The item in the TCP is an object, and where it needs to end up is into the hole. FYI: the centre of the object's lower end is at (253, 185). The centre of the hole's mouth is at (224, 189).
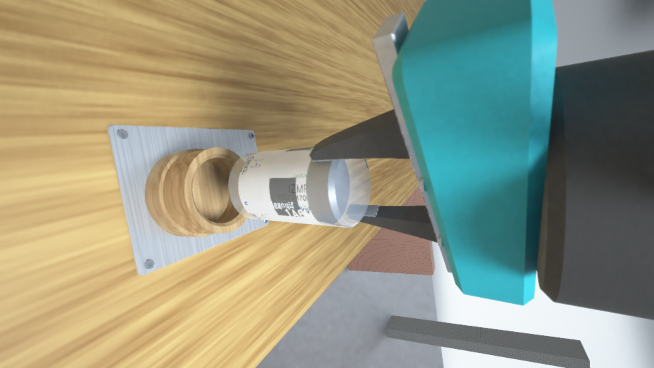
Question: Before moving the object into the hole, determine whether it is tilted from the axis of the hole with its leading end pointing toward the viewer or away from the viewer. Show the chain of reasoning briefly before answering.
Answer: If it were straight, the object would be seen about 47° from end-on
It's seen about 42° from end-on
Its rear end leans 47 - 42 = 5° toward the viewer, so its leading end points away from the viewer
Answer: Away

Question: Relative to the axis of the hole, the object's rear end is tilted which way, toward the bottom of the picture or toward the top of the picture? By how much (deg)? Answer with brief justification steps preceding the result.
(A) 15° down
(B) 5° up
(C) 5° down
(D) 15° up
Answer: Leading end at (253, 185)
50 mm back along its center line: (323, 185)
If it were straight, that would be at (328, 177)
The difference has a component of 8.0 px toward the bottom of the picture
At about 2.01 px/mm, that's 8.0 / 2.01 = 4.0 mm
Its rear end leans asin(4.0 / 50) = 5° that way, so its leading end points toward the top of the picture
Answer: C

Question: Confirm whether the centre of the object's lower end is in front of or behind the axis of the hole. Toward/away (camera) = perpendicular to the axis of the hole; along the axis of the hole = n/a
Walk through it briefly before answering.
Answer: Leading end at (253, 185), hole at (224, 189)
Gap along the axis ≈ 19.7 mm
Pushed straight in, it lands at (229, 188)
Its miss has a component of 5.8 px away from the viewer
Scale that way ≈ 1.29 px/mm
Offset = 5.8 / 1.29 = 4.5 mm
Answer: Behind

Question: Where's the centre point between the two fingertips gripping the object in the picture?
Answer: (332, 185)

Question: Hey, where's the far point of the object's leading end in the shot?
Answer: (274, 183)
